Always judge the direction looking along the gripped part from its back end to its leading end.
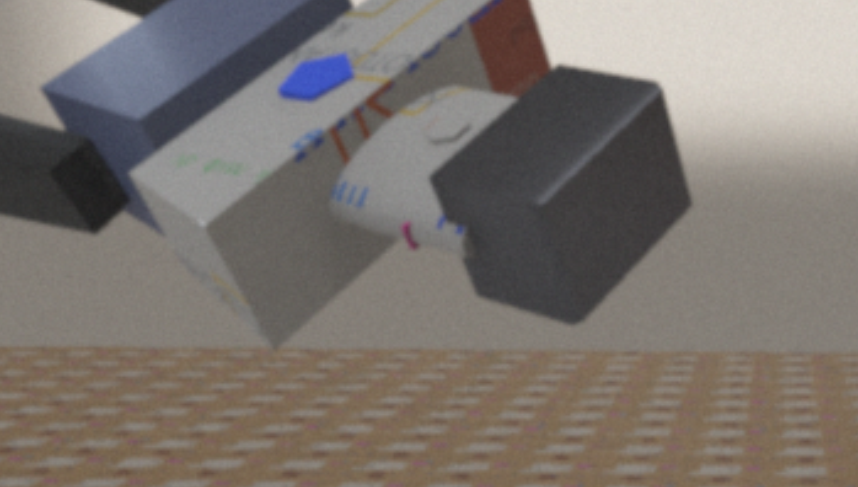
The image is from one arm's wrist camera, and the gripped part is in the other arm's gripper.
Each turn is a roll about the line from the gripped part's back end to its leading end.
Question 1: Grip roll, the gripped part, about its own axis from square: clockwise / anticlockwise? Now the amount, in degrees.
Anticlockwise, 4 deg
